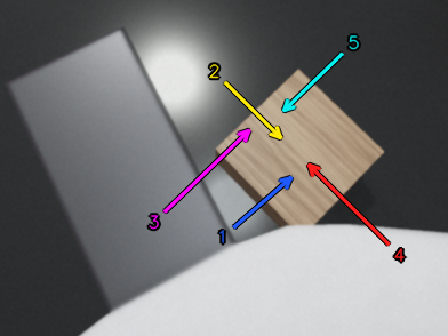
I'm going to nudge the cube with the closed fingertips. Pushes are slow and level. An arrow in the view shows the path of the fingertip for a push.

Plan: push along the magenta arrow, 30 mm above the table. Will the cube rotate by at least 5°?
Yes
